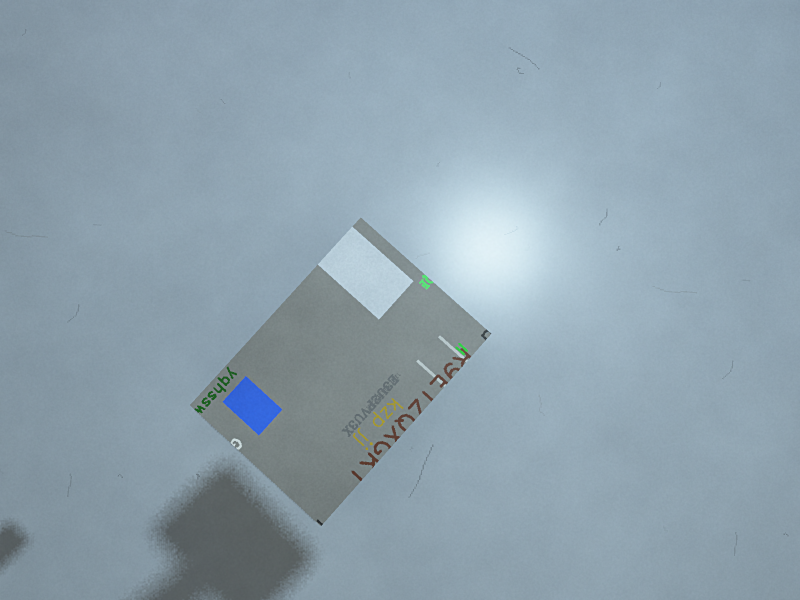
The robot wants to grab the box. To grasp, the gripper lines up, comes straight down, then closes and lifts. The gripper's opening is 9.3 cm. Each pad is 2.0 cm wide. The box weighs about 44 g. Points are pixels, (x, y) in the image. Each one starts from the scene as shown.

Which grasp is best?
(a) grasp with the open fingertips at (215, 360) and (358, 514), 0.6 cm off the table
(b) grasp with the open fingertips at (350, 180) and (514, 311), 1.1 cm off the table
(a)

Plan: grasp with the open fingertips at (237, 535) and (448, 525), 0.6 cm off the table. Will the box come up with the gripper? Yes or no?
No

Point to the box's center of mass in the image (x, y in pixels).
(344, 367)

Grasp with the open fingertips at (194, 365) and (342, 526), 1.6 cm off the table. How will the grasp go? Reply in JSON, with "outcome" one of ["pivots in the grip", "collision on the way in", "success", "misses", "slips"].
{"outcome": "success"}

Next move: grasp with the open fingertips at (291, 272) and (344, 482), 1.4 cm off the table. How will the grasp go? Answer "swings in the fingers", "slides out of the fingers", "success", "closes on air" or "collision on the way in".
collision on the way in

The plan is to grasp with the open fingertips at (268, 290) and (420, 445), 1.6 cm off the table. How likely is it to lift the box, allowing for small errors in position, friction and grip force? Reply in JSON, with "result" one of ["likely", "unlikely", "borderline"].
{"result": "likely"}

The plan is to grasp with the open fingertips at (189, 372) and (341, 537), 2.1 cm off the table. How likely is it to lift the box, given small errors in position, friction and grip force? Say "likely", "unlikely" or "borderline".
borderline
